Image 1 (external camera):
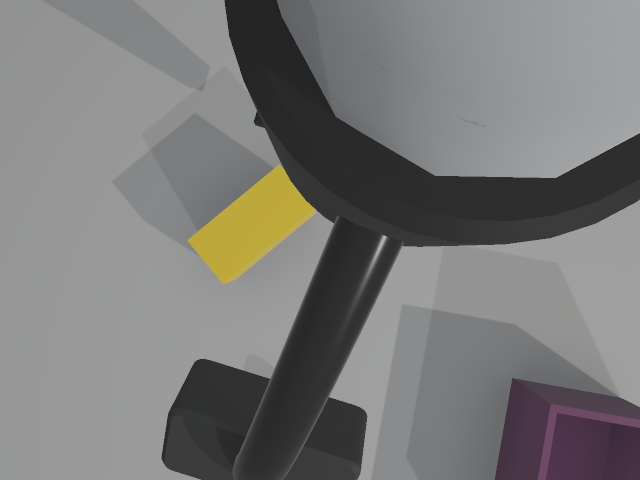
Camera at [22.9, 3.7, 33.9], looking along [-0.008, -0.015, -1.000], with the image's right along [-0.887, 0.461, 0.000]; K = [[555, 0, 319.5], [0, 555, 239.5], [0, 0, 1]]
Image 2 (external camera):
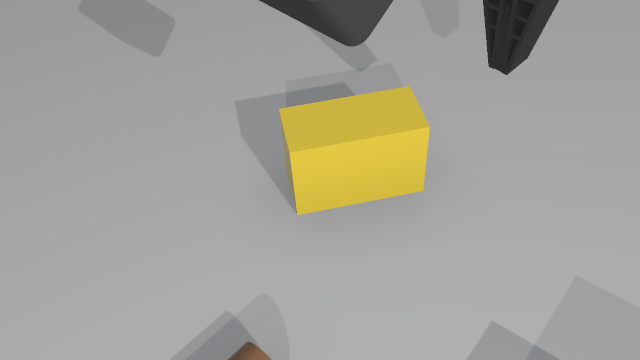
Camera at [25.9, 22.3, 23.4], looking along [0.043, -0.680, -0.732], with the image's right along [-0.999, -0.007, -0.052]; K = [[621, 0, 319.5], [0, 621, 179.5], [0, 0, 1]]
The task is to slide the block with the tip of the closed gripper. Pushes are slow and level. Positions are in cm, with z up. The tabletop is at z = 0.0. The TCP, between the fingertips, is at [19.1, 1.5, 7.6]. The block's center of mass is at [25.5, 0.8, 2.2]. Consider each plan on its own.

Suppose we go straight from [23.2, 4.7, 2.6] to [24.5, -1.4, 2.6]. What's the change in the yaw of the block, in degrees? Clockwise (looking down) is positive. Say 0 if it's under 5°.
-60

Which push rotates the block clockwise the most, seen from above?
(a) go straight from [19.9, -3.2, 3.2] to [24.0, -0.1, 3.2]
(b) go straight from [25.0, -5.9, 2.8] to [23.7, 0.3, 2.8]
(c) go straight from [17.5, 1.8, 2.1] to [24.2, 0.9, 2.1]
(b)

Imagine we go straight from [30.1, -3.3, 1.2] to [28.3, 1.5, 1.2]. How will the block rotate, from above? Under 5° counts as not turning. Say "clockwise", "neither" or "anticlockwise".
anticlockwise

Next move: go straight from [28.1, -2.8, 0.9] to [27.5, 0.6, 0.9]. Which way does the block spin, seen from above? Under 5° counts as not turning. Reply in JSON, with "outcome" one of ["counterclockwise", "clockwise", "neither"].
{"outcome": "counterclockwise"}

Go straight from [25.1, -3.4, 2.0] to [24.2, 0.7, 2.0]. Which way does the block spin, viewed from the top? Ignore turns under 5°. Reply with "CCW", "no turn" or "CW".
CW

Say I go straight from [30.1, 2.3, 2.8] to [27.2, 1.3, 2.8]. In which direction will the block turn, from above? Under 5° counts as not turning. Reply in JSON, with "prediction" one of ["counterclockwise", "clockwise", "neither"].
{"prediction": "neither"}

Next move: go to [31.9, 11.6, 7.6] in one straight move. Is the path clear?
Yes

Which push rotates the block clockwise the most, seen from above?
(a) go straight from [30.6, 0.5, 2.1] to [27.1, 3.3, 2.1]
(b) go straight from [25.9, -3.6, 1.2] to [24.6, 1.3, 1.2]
(b)
